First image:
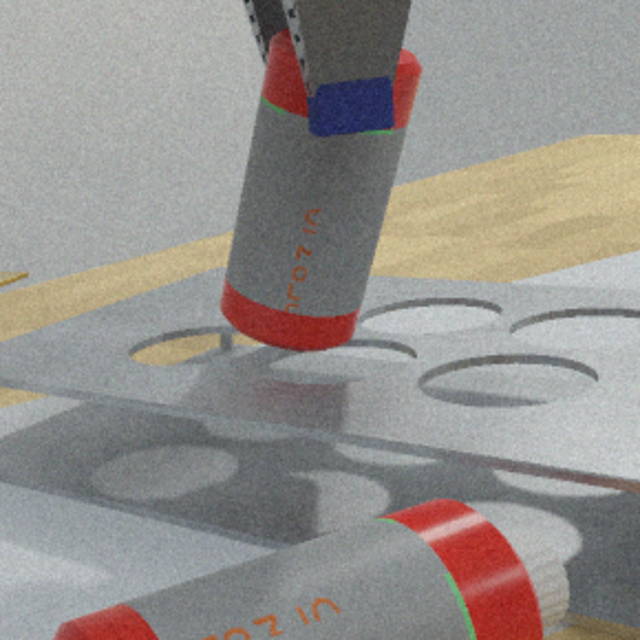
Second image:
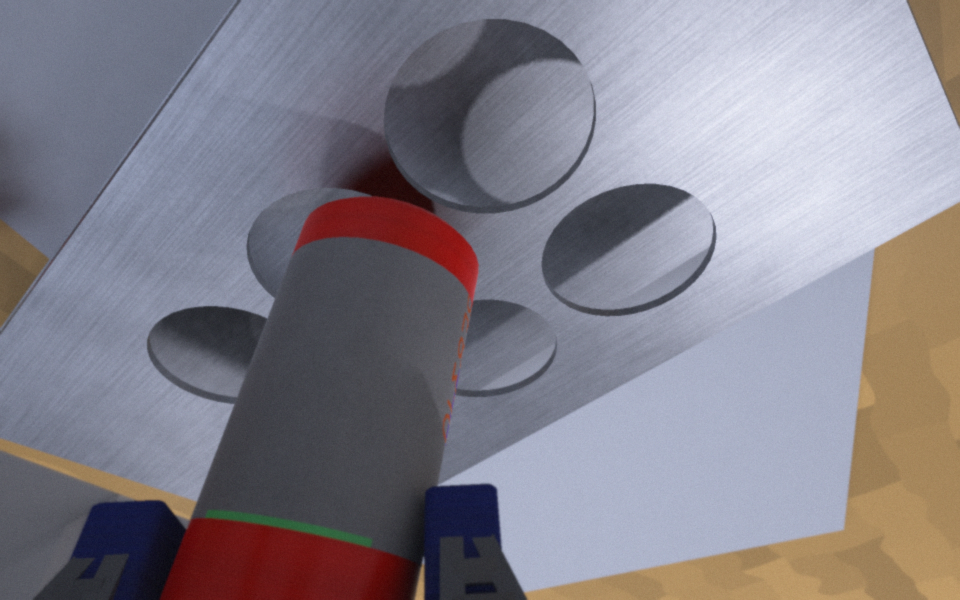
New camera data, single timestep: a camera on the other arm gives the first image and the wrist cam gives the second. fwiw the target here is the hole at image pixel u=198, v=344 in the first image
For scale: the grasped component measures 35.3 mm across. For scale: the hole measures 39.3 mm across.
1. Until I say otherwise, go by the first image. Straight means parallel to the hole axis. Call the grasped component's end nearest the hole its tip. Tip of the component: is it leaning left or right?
Left.
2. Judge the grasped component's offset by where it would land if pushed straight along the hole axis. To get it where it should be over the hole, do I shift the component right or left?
left
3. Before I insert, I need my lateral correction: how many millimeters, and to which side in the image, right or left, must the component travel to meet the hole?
23.5 mm, left
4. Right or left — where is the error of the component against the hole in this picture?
Right
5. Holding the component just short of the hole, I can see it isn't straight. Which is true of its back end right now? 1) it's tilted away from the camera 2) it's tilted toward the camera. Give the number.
2
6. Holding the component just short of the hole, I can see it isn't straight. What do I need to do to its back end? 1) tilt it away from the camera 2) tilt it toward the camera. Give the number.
1
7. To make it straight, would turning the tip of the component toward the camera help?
Yes
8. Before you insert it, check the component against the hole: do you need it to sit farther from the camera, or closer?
Farther
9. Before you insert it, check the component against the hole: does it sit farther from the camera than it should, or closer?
Closer
